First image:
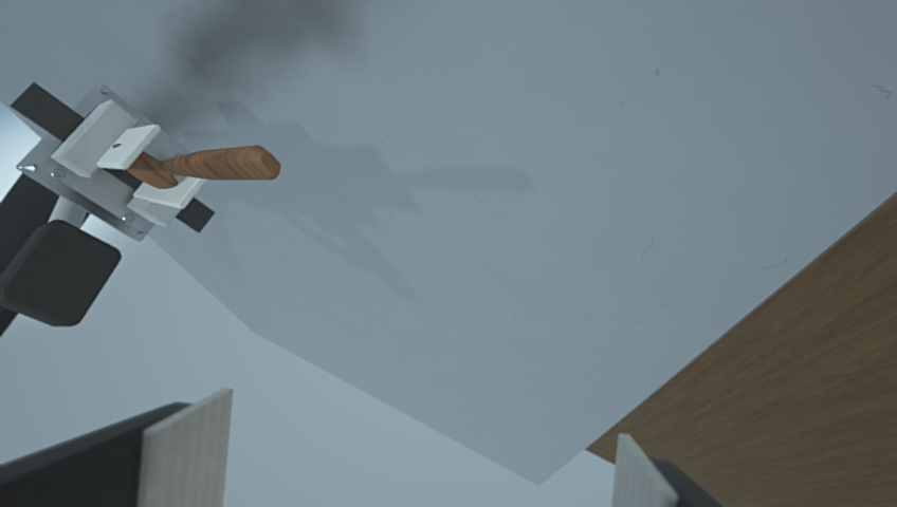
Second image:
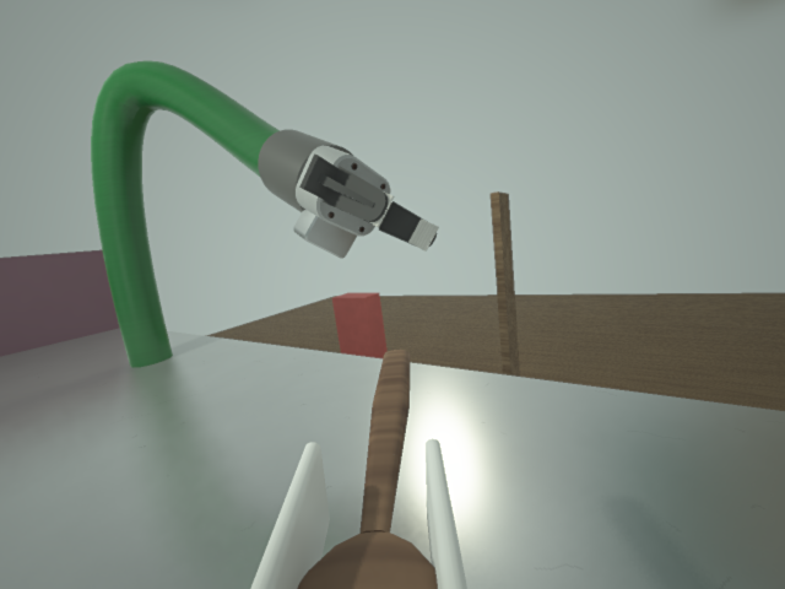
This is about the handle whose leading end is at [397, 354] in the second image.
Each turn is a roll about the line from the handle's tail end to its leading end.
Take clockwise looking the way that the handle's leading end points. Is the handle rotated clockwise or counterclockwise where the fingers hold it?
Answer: Counterclockwise
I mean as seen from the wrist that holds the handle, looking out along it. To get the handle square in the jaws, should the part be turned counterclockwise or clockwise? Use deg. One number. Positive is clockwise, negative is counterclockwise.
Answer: 4
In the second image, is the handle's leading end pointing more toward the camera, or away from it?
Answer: Away
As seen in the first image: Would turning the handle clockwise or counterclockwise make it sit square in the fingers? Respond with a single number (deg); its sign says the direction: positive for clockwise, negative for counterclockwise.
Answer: -4
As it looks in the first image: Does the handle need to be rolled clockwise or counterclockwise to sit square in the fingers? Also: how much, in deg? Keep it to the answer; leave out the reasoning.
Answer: Counterclockwise, 4°
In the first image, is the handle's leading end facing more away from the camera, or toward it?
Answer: Toward
